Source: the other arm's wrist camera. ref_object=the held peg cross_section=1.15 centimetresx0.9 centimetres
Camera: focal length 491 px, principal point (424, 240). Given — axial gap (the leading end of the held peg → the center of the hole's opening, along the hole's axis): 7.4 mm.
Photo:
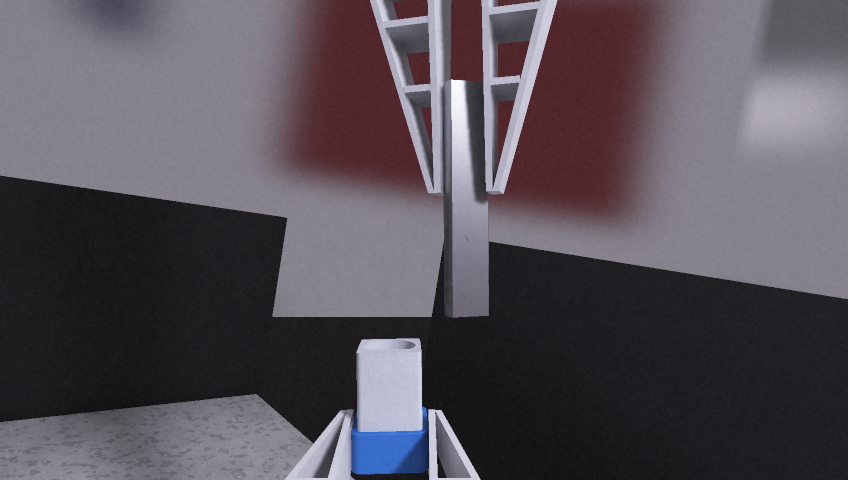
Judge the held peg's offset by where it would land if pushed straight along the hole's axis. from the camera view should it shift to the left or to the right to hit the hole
to the left
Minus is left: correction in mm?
-19.8 mm
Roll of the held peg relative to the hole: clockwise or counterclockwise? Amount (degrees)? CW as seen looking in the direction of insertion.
Counterclockwise, 12 deg
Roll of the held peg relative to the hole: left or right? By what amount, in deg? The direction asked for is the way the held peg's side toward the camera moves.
Right, 12 deg
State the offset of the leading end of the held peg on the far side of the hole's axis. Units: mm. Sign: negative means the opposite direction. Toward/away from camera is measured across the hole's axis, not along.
1.5
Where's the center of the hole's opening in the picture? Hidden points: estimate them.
(389, 345)
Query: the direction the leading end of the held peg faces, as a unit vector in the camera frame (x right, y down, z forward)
[0.01, 1.00, 0.01]
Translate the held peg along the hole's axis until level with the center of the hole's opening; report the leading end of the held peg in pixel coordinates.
(466, 343)
